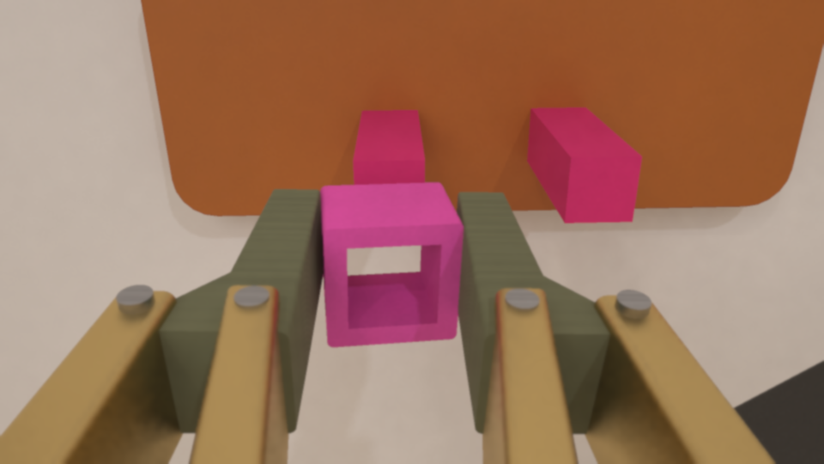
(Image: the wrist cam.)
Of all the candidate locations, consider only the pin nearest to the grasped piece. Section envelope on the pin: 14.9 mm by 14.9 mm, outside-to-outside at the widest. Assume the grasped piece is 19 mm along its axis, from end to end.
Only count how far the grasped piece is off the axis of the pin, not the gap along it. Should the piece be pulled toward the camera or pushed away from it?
pulled
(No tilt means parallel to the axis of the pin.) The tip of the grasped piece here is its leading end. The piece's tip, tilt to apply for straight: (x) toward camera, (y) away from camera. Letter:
y
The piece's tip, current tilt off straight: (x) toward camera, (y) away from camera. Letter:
x
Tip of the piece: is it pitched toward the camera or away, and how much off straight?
Toward, 2°
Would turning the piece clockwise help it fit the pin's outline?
No.
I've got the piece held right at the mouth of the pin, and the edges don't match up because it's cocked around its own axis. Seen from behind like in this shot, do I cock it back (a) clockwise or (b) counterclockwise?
b
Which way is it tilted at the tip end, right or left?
left
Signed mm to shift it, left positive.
-1.5 mm
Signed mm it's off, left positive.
1.5 mm
